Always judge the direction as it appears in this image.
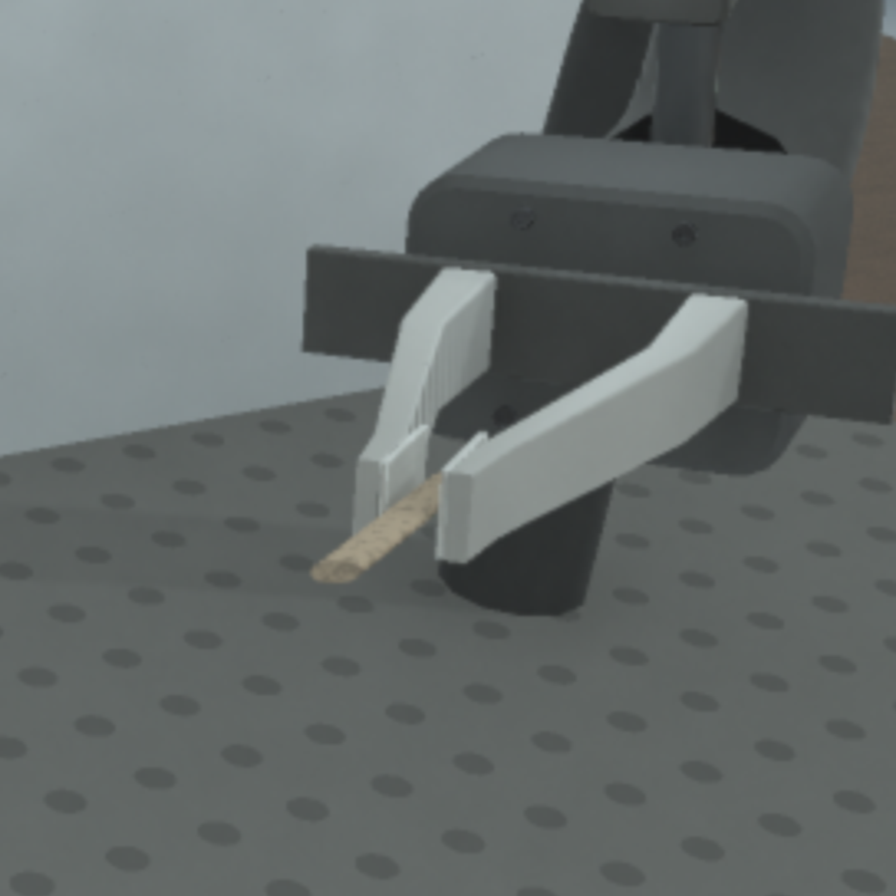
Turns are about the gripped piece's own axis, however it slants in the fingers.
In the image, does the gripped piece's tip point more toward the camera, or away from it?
toward

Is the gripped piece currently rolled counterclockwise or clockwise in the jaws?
counterclockwise
